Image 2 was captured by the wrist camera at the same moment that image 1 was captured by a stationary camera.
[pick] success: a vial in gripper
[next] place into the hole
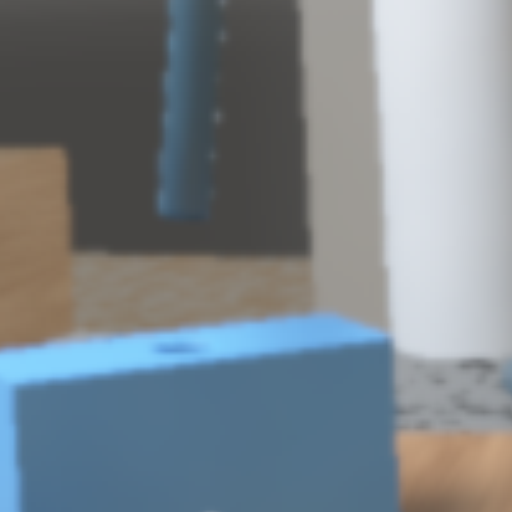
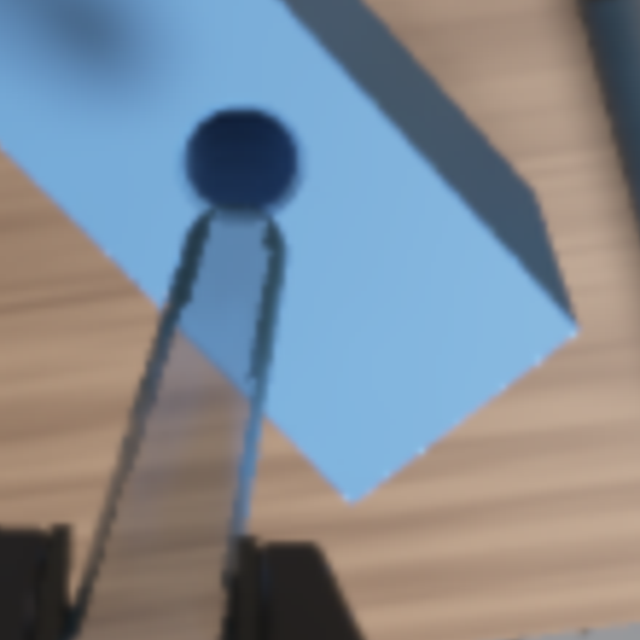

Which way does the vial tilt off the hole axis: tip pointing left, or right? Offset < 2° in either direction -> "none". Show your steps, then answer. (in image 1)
Tip at (184, 216)
30 mm back along its center line: (192, 82)
If it were straight, that would be at (177, 82)
The difference has a component of 15.5 px right
At about 4.51 px/mm, that's 15.5 / 4.51 = 3.4 mm
Its tail end leans asin(3.4 / 30) = 7° that way, so its tip points left
So: left
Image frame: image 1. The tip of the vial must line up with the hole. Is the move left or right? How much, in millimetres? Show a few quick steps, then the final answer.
Tip at (184, 216), hole at (185, 346)
Gap along the axis ≈ 29.5 mm
Pushed straight in, it lands at (190, 346)
Its miss has a component of 4.9 px right
Scale that way ≈ 4.47 px/mm
Offset = 4.9 / 4.47 = 1.1 mm
So: 1.1 mm left
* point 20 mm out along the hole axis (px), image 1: (181, 258)
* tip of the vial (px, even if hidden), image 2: (235, 251)
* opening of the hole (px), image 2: (240, 163)
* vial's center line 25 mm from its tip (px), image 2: (218, 327)
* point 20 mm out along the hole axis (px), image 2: (239, 226)
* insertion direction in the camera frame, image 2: [-0.01, -0.36, 0.93]
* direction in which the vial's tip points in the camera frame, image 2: [0.05, -0.27, 0.96]
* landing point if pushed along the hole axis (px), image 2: (236, 155)
